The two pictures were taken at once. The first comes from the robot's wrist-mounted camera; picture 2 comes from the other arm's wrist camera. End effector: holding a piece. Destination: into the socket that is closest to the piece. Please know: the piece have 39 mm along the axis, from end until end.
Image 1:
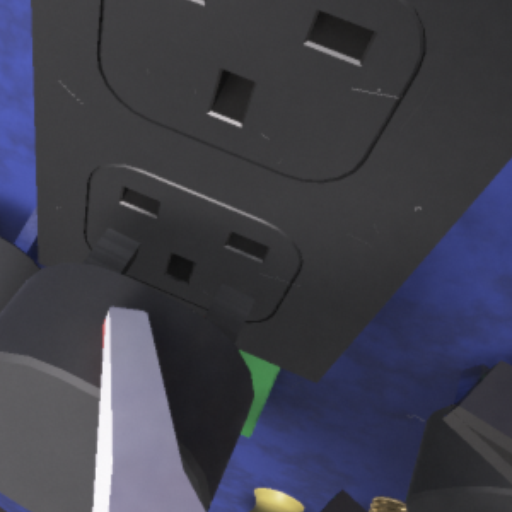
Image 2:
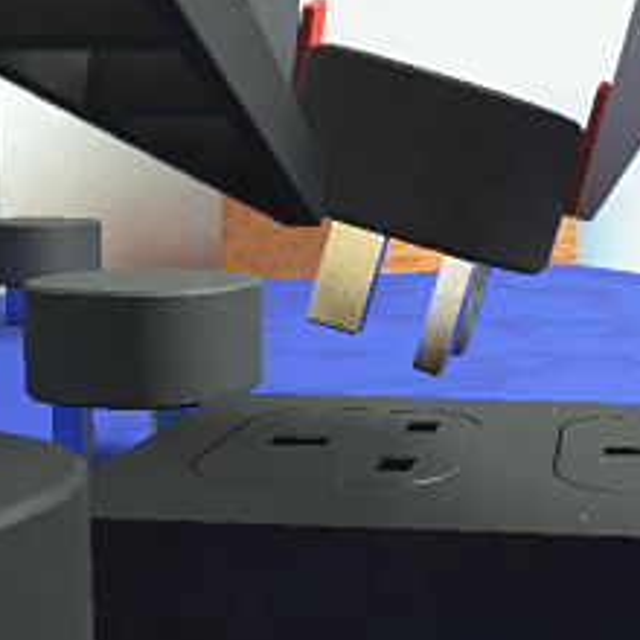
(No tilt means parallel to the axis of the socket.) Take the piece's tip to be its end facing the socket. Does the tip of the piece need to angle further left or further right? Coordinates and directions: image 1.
Further left

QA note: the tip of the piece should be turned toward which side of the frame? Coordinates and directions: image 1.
Left

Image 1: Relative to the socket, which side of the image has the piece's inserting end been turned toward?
Right

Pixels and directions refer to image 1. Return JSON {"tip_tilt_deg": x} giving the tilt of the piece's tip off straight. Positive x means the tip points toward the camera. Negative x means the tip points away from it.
{"tip_tilt_deg": -15}

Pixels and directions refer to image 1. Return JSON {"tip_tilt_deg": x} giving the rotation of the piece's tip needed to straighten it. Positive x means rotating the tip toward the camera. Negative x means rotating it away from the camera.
{"tip_tilt_deg": 15}

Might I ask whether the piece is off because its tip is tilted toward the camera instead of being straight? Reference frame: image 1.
No

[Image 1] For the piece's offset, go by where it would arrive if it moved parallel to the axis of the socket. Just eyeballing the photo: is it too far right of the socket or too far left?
It's too far right.

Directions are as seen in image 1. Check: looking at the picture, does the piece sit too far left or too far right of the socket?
Too far right

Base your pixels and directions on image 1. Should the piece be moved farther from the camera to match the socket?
Yes

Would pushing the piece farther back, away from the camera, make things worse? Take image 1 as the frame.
No
